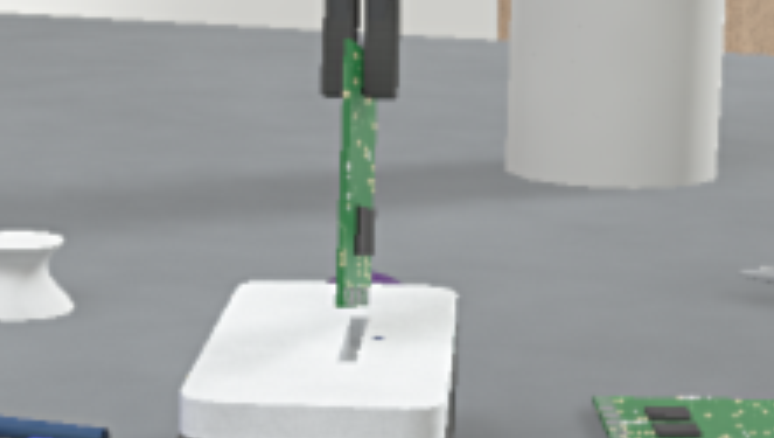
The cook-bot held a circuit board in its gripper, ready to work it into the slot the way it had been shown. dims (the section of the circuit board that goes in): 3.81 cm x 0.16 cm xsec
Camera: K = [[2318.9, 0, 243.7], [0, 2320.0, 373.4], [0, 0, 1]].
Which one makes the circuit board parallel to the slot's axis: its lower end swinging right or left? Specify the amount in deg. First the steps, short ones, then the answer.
Lower end at (352, 307)
30 mm back along its center line: (358, 151)
If it were straight, that would be at (356, 153)
The difference has a component of 2.5 px right
At about 5.24 px/mm, that's 2.5 / 5.24 = 0.5 mm
Its top leans asin(0.5 / 30) = 1° that way, so its lower end points left
=> right, 1°

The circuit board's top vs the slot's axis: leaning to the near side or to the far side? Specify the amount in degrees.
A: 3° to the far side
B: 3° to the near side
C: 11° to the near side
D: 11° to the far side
D

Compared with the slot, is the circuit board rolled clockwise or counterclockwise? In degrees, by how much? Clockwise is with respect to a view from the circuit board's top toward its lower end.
clockwise, 4°
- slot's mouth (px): (353, 338)
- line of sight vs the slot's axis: 77°
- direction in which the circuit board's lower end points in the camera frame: [-0.03, 1.00, 0.05]
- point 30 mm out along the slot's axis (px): (356, 184)
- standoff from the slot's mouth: 5.8 mm
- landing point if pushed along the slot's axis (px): (352, 336)
